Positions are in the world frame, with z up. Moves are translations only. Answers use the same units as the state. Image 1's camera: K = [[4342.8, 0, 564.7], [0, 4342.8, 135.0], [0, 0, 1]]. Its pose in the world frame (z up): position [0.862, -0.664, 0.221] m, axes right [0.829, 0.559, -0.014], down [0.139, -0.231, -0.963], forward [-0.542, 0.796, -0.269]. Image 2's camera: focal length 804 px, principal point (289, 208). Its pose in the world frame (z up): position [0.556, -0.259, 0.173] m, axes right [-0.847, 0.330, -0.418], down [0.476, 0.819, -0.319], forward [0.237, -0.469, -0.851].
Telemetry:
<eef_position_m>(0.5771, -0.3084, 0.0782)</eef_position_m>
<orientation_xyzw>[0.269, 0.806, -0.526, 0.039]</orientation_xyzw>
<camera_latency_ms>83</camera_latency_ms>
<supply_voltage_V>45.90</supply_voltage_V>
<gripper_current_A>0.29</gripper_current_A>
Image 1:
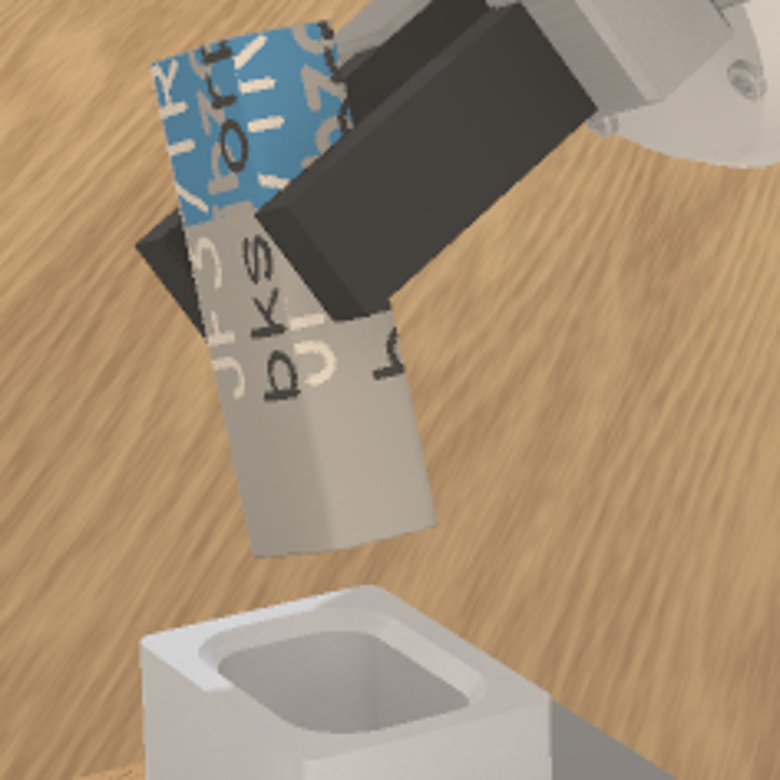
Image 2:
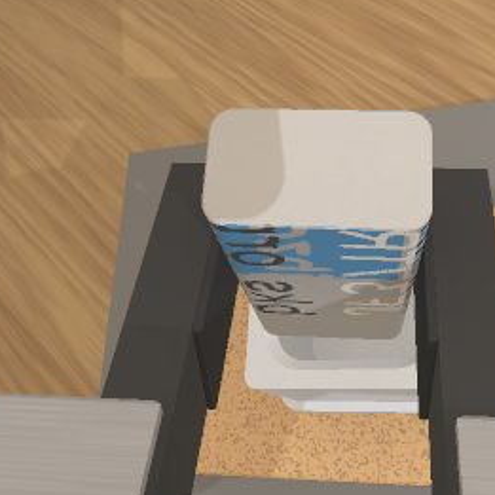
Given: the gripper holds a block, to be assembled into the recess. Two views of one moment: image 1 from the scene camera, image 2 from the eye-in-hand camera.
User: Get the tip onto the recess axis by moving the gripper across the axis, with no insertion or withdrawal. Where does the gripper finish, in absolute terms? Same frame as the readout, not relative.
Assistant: (0.5784, -0.3114, 0.0782)

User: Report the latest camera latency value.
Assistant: 83 ms

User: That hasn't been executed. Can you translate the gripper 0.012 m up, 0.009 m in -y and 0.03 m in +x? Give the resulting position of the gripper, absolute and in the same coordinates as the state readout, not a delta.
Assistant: (0.6071, -0.3174, 0.0902)
